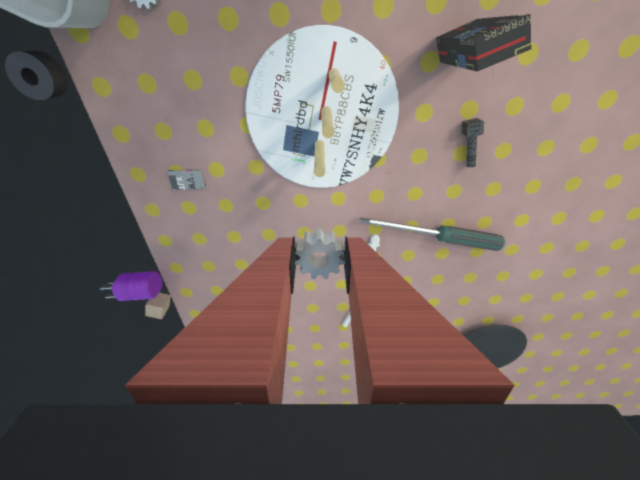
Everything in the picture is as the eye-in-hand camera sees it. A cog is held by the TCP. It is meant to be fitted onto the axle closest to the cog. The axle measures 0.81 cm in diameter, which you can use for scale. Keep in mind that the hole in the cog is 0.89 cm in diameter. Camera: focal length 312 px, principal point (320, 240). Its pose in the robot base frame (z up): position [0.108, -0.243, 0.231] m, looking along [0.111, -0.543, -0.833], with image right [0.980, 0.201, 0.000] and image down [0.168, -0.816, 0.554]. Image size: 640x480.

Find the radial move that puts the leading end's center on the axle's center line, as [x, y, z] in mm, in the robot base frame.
[-0.6, 2.7, 0.0]

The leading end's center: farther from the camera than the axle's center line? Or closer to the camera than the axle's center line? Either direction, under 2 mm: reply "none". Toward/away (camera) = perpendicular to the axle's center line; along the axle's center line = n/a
farther

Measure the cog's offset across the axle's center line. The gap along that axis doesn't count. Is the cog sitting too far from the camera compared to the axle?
Yes

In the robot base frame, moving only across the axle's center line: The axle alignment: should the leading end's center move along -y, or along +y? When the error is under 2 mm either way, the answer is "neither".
+y

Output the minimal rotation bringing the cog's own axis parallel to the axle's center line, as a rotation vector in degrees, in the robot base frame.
[0, 0, 0]

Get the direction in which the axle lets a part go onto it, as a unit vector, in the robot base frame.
[0.00, 0.00, -1.00]
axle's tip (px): (319, 171)
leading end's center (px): (319, 248)
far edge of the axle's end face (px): (319, 177)
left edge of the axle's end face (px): (313, 171)
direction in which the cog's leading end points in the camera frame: [0.00, -0.55, 0.83]
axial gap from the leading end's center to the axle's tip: 87.7 mm
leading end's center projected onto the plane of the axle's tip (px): (319, 175)
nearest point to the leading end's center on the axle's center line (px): (319, 243)
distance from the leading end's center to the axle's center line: 2.8 mm
